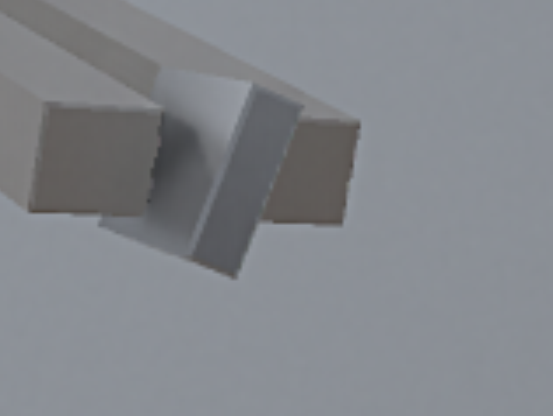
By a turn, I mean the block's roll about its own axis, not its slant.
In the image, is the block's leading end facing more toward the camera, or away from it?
Toward
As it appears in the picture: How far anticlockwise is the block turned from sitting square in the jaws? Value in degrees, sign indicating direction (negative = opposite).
-18
